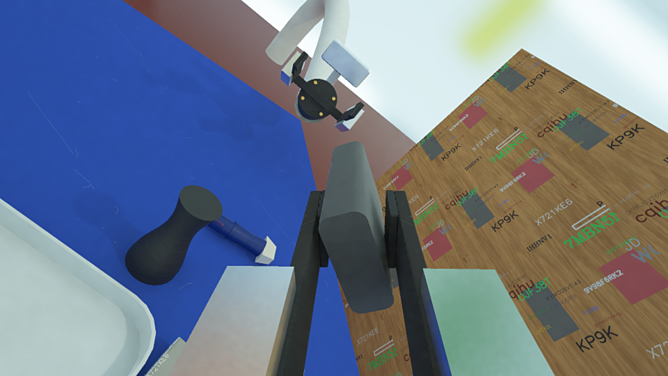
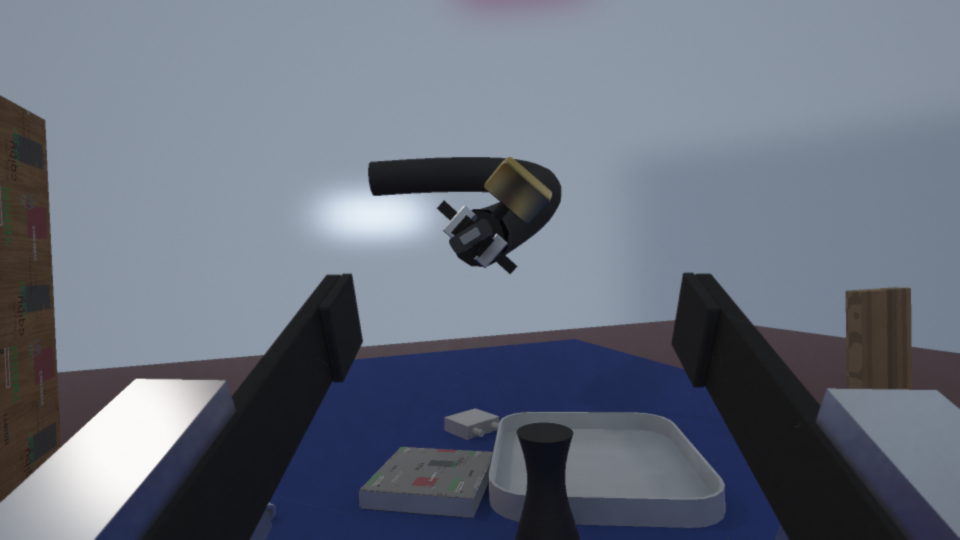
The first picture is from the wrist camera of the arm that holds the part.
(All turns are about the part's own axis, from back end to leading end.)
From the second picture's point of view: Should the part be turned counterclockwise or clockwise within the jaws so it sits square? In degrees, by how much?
17 deg counterclockwise
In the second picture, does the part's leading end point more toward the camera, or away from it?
toward
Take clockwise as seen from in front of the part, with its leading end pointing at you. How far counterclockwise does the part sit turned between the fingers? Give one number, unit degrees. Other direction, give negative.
-17
